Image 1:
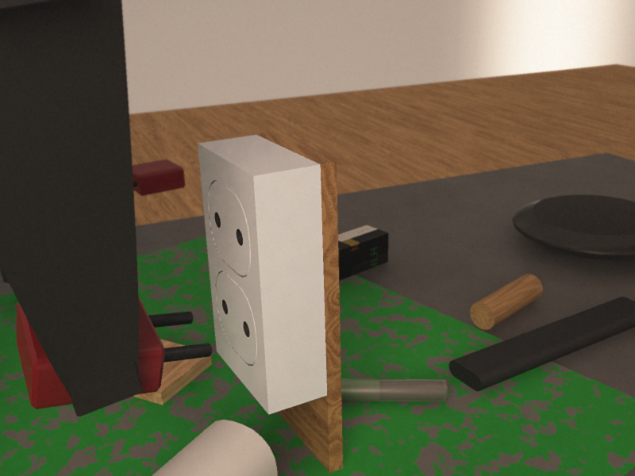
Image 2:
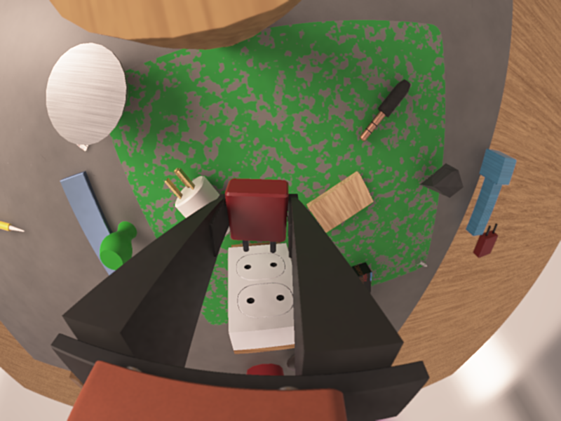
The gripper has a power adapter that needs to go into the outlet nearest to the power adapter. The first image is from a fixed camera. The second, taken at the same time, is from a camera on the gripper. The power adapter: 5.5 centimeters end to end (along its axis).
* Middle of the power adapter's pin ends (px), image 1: (200, 332)
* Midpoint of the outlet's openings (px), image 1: (235, 317)
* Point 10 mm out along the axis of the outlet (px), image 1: (207, 325)
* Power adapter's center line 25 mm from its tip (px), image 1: (125, 341)
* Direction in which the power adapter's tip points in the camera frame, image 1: [0.87, -0.04, 0.48]
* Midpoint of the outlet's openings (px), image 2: (260, 265)
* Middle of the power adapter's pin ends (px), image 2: (259, 250)
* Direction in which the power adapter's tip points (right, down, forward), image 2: [-0.04, 0.77, 0.63]
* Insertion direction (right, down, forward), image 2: [-0.02, 0.87, 0.50]
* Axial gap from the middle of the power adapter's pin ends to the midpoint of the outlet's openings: 12 mm
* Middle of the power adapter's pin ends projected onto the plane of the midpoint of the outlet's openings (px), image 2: (260, 263)
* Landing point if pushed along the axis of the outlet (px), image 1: (235, 323)

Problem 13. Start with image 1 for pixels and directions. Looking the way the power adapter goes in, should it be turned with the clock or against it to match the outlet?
Against it

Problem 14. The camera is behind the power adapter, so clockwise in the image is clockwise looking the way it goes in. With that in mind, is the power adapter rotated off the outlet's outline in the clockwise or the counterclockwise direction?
It's rotated off in the clockwise direction.

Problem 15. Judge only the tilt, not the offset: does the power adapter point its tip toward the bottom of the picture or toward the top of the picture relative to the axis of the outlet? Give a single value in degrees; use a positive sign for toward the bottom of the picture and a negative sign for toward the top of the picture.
8

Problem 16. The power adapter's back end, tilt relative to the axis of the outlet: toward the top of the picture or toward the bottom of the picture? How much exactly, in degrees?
Up, 8°

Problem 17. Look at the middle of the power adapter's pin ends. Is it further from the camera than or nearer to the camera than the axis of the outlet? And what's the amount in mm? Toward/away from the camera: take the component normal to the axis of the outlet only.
Further, 1 mm

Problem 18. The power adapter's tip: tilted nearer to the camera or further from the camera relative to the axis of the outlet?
Further

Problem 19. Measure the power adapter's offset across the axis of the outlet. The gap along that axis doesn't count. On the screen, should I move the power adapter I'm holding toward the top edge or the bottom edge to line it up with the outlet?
top

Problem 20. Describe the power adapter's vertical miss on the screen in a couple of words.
Too far down
